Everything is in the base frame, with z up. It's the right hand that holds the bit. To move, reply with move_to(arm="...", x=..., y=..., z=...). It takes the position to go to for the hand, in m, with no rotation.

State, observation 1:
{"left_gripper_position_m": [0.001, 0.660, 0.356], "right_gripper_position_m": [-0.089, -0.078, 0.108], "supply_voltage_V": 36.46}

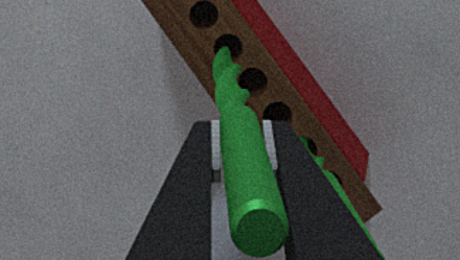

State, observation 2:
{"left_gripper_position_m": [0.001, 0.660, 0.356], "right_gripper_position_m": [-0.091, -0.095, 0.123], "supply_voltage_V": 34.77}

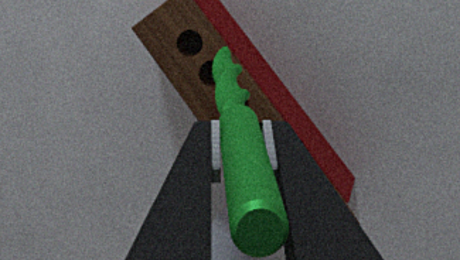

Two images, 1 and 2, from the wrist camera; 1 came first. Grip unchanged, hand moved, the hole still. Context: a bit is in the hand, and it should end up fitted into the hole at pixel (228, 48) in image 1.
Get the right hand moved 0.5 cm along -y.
move_to(arm="right", x=-0.091, y=-0.100, z=0.123)
